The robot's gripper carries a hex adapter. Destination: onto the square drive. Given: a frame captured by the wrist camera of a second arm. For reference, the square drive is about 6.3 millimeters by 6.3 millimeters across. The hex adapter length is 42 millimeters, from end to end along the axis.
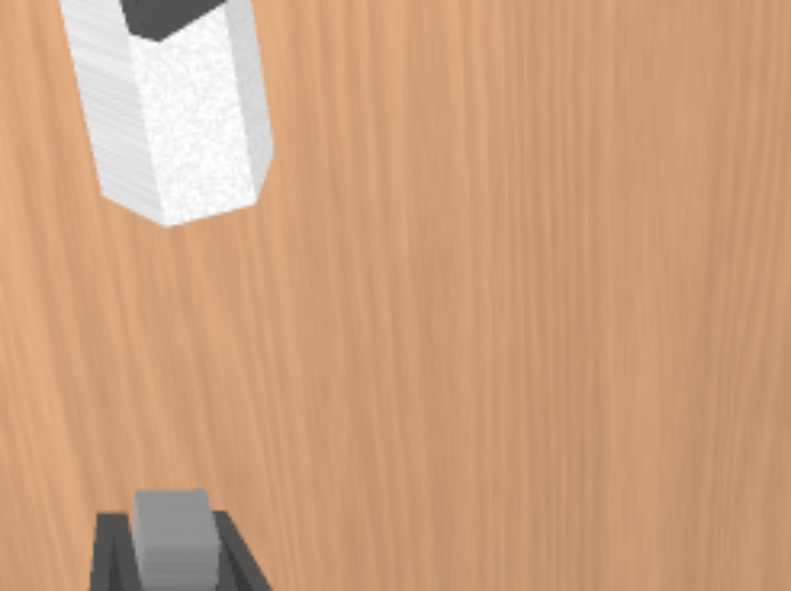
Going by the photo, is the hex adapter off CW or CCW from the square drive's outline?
It's off 35° CCW.

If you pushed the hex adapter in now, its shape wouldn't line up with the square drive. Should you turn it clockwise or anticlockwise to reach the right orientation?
Turn it clockwise.

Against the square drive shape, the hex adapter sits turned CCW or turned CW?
CCW

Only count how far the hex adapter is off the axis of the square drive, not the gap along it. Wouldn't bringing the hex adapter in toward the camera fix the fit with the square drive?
Yes

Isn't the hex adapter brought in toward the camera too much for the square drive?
No

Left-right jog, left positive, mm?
-1.3 mm

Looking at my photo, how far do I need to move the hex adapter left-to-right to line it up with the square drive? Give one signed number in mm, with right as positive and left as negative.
+1.3 mm

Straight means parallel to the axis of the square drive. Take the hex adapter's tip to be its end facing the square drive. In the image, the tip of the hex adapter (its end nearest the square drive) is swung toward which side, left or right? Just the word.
right
